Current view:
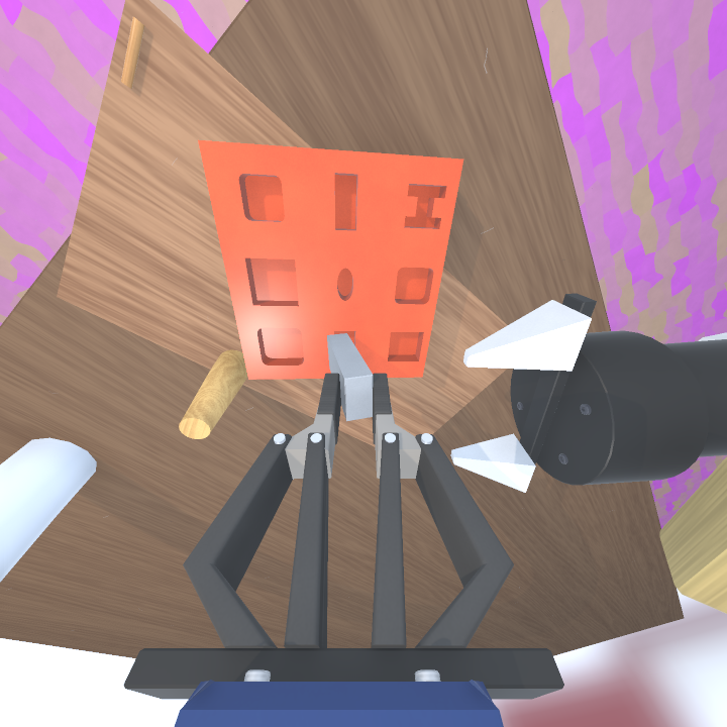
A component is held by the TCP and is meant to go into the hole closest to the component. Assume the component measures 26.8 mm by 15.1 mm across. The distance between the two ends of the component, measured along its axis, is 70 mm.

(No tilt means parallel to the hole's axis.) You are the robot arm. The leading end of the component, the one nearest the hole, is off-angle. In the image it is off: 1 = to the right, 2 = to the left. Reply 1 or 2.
2
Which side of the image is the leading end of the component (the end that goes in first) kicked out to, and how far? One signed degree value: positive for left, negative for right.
9°
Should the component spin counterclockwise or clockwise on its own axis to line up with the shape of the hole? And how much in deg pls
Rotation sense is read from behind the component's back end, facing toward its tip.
Clockwise, 3°
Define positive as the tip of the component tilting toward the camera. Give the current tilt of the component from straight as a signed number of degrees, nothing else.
-6
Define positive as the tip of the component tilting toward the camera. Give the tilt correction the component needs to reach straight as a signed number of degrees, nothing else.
6
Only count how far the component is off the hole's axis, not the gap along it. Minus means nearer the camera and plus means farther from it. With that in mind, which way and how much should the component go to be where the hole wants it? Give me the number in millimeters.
+2.1 mm
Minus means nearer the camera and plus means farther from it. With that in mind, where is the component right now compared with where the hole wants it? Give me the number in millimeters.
-2.1 mm
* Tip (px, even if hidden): [338, 350]
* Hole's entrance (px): [344, 347]
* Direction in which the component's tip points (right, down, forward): [-0.25, -0.41, 0.88]
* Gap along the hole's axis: 9.2 mm
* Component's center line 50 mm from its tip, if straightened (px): [338, 389]
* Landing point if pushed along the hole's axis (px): [337, 345]
